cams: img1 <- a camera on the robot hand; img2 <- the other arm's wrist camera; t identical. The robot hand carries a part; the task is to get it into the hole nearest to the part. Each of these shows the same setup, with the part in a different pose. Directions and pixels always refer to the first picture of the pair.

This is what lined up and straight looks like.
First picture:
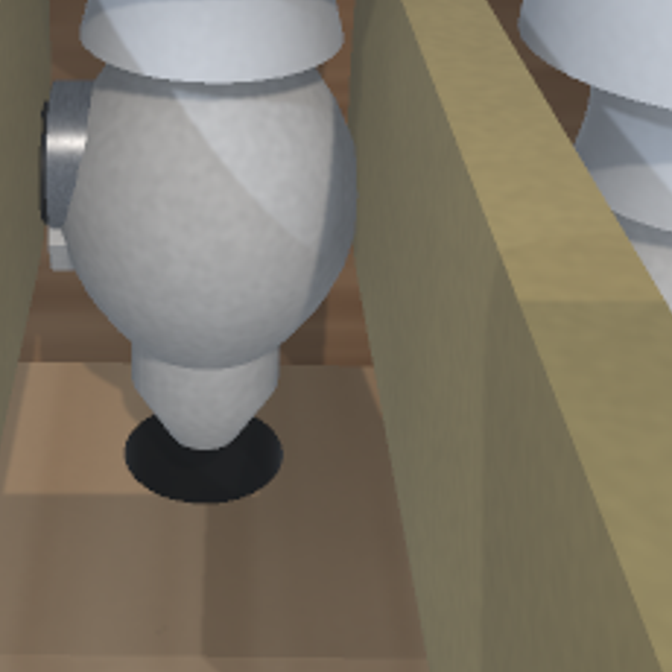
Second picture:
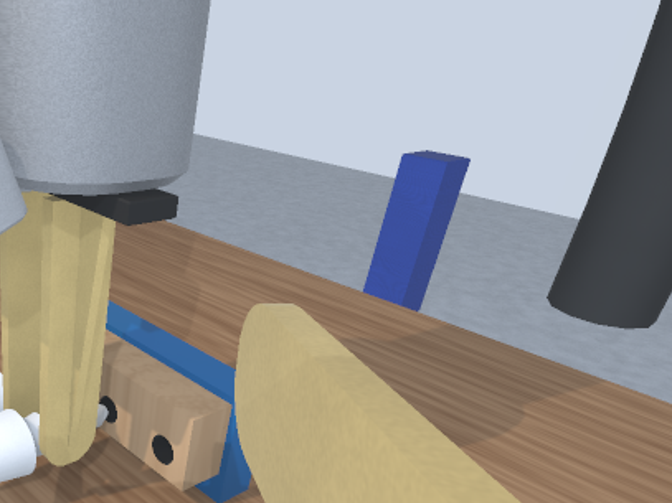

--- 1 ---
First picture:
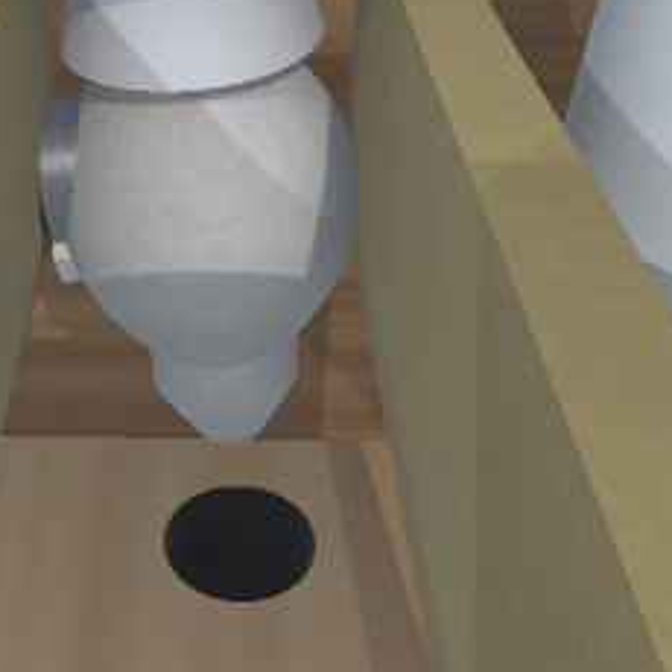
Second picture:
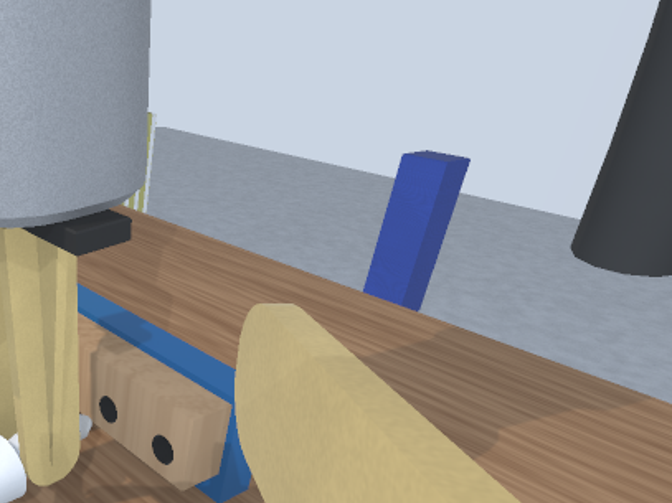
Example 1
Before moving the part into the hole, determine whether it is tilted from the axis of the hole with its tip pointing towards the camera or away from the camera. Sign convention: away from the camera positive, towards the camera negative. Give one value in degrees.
-3.5

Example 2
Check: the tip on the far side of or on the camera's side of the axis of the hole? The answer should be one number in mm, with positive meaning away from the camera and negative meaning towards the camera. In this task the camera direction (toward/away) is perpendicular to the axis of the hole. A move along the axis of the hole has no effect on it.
1.3

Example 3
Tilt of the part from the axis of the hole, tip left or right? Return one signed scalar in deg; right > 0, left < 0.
6.2
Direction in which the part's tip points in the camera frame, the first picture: [0.09, 0.90, 0.43]

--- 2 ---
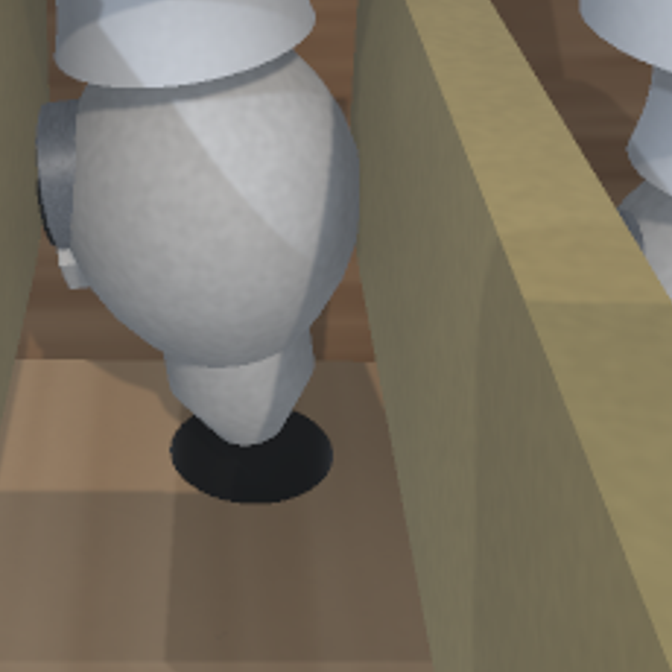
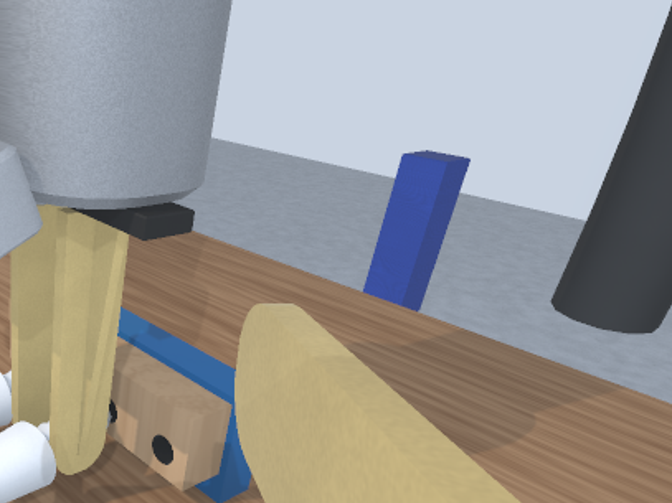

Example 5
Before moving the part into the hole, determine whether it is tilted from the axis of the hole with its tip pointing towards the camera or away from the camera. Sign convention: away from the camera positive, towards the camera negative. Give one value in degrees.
0.9

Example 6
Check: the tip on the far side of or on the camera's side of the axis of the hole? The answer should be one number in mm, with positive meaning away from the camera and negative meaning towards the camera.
2.3

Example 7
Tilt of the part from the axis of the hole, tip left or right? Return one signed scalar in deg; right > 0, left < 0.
9.5
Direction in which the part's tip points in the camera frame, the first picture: [0.15, 0.90, 0.41]

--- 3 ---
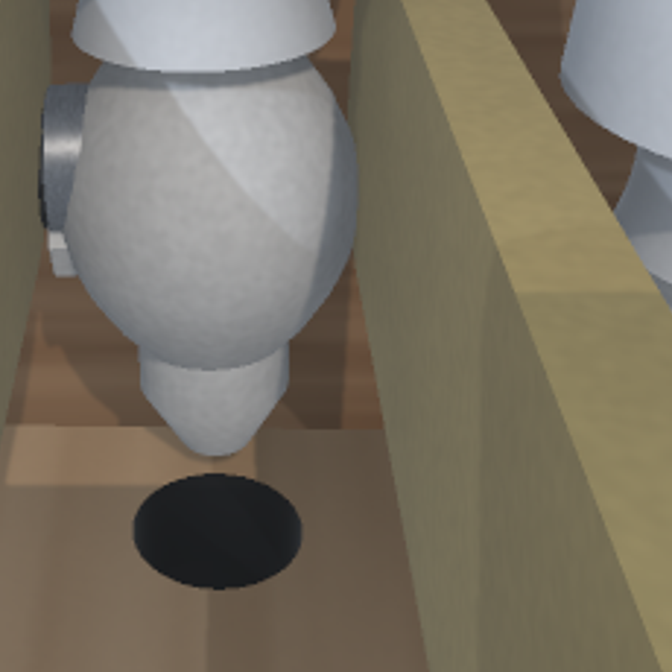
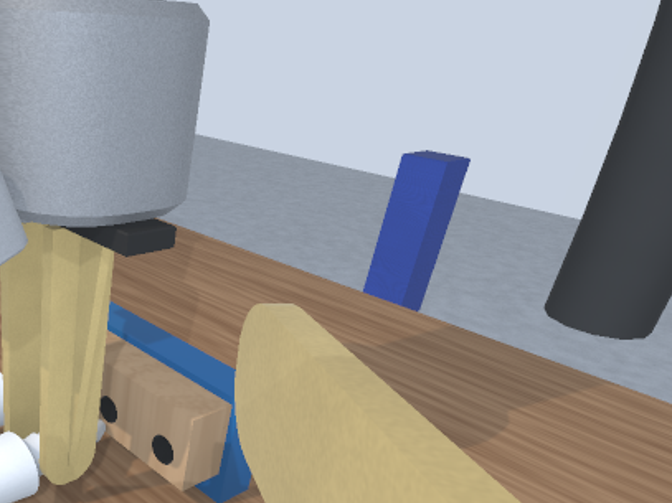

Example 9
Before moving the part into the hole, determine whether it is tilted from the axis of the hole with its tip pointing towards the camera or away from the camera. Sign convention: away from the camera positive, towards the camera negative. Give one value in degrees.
-2.5

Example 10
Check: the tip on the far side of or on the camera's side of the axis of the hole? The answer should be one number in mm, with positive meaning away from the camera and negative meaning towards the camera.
6.4

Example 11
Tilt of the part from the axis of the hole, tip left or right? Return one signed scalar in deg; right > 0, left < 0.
2.6
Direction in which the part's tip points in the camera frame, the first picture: [0.03, 0.93, 0.37]

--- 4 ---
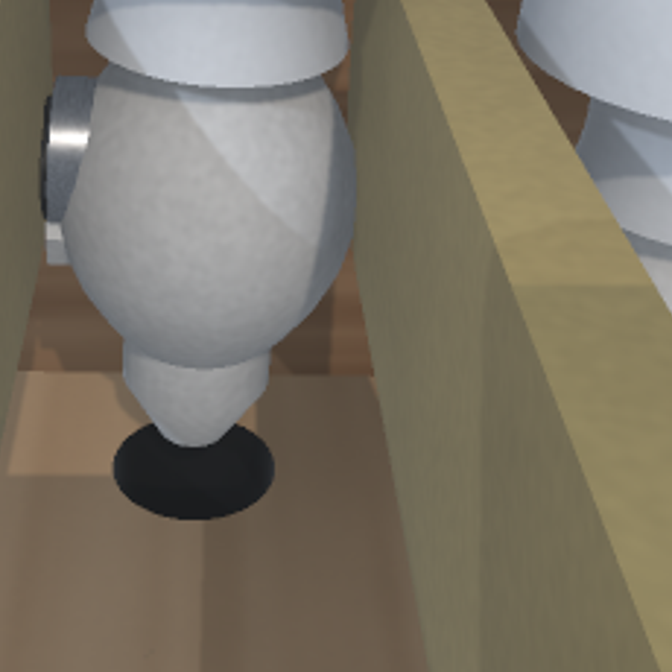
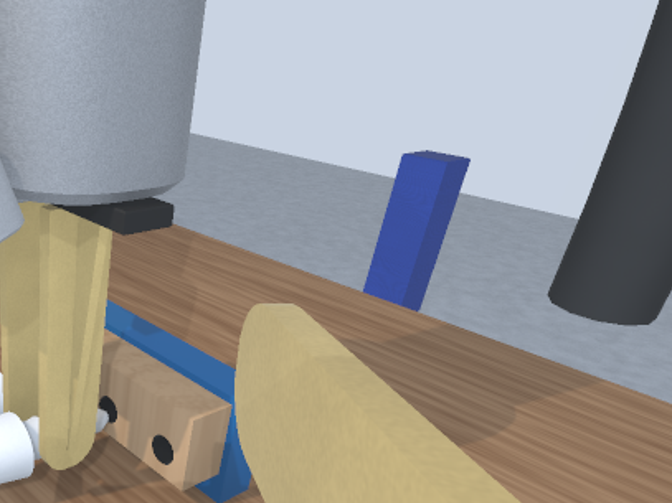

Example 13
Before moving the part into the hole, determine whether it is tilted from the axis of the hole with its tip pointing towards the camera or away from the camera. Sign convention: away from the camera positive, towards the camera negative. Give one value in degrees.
0.4

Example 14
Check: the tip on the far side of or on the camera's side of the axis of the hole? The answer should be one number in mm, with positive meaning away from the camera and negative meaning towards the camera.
2.6

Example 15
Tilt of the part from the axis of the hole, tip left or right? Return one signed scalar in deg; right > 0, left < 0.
-2.3
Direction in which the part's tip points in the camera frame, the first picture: [-0.06, 0.91, 0.42]

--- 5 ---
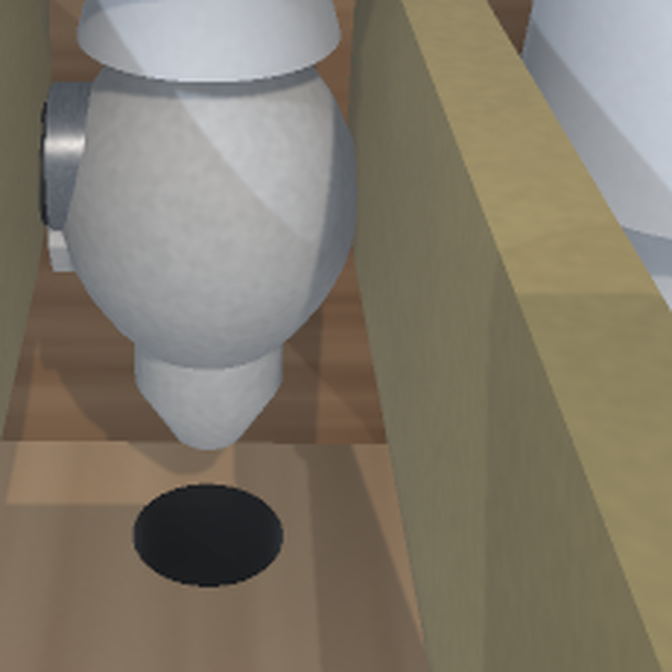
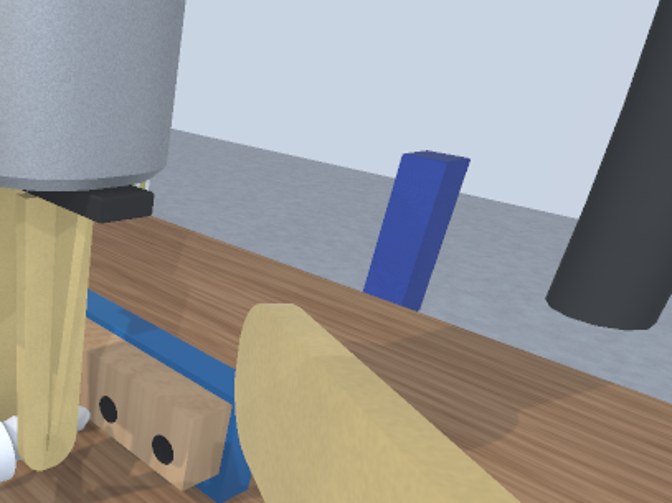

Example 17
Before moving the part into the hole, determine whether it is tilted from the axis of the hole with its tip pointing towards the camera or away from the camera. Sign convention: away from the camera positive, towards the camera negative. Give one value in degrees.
-0.1

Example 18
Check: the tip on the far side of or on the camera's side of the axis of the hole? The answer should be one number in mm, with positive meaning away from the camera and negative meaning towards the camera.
-1.8

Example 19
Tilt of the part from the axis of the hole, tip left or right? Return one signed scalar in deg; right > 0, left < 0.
0.8
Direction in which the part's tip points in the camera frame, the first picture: [0.00, 0.91, 0.40]
